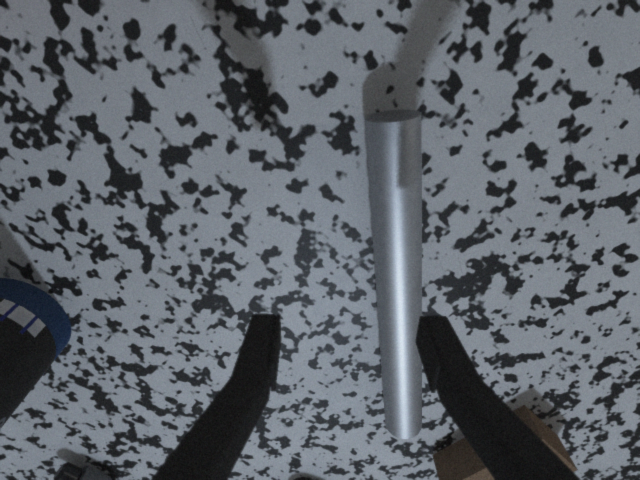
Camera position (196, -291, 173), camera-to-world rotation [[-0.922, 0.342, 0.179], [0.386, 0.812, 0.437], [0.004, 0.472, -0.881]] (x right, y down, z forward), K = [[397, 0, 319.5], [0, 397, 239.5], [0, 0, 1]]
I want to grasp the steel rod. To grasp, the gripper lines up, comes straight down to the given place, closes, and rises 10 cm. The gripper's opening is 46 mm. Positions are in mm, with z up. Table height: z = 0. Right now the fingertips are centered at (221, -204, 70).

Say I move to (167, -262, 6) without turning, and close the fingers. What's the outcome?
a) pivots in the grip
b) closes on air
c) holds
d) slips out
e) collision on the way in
b

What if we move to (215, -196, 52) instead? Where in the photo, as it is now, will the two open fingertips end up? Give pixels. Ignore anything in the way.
(307, 307) and (427, 308)

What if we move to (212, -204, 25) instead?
(308, 252) and (415, 254)

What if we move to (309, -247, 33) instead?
(50, 258) and (162, 260)
